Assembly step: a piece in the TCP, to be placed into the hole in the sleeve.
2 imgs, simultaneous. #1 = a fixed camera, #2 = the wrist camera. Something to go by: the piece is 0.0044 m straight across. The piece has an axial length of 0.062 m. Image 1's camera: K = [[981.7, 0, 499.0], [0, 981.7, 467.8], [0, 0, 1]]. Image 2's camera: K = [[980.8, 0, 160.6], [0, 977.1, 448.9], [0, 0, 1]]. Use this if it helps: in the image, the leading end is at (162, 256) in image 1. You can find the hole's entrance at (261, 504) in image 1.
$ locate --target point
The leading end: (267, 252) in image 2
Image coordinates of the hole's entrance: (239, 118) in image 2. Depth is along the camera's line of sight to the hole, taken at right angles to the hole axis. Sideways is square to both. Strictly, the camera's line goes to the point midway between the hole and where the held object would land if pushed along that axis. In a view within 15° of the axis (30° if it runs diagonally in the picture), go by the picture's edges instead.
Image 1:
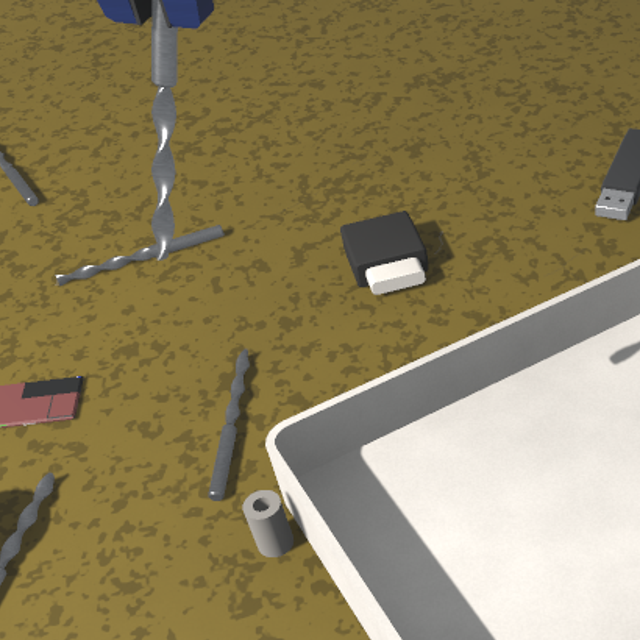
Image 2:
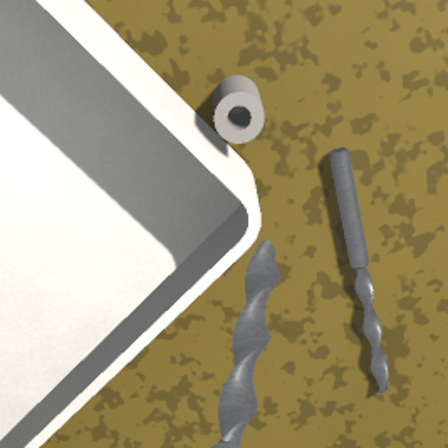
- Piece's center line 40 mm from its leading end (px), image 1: (164, 50)
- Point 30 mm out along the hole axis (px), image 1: (233, 428)
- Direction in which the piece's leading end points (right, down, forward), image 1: [-0.19, 0.82, 0.54]
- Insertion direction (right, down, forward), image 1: [0.05, 0.65, 0.76]
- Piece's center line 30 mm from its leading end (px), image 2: (234, 425)
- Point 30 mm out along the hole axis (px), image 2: (245, 157)
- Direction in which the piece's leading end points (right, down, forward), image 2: [0.19, -0.76, 0.62]
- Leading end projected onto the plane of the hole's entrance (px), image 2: (241, 109)
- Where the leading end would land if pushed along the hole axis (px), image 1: (257, 509)

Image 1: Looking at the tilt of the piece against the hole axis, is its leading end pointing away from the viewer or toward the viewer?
Toward

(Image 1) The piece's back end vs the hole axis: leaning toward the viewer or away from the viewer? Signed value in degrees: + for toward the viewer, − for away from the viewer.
-9

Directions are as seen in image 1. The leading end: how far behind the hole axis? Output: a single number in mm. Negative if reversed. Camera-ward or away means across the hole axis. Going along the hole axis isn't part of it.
-1.1

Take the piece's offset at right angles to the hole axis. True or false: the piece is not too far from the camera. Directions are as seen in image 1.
True

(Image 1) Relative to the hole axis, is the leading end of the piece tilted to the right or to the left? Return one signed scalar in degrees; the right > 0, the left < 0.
-19

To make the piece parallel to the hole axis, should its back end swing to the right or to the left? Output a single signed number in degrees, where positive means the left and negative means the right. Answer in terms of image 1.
+19
